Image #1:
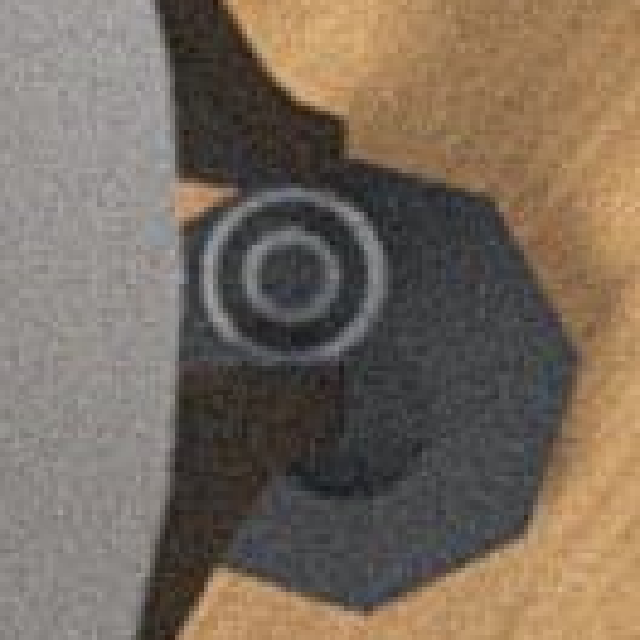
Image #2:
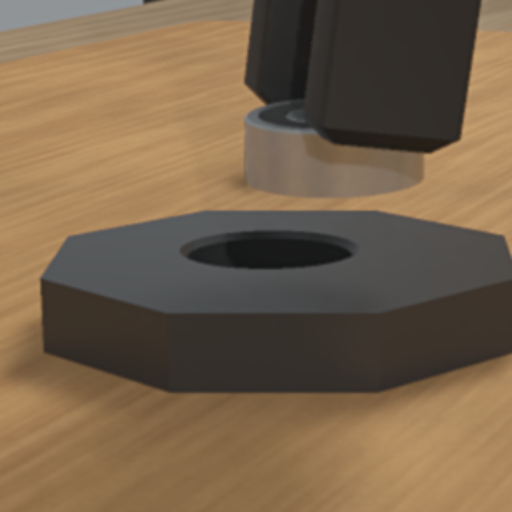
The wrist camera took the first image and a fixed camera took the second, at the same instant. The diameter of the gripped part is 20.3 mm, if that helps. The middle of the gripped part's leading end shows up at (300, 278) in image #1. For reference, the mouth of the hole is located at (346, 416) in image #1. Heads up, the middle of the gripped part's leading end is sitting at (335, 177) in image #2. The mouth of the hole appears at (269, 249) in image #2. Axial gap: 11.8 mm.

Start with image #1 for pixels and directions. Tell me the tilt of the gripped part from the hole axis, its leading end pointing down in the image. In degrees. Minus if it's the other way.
2.0
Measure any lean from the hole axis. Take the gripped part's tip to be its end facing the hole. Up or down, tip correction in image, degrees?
Up 2.0°
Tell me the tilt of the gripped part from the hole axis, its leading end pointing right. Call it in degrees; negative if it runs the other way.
-1.6
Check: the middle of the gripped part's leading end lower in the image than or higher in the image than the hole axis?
higher
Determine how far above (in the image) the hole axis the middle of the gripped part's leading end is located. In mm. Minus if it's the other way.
17.4
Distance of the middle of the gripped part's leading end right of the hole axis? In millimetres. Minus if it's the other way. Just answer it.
-3.6
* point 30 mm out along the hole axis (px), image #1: (303, 445)
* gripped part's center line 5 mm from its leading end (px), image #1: (294, 276)
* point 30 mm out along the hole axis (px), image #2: (266, 1)
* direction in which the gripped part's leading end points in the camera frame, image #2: [0.02, 0.94, 0.34]
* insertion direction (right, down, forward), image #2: [0.00, 0.95, 0.31]
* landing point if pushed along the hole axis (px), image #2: (335, 278)
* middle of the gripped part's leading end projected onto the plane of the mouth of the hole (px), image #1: (317, 278)
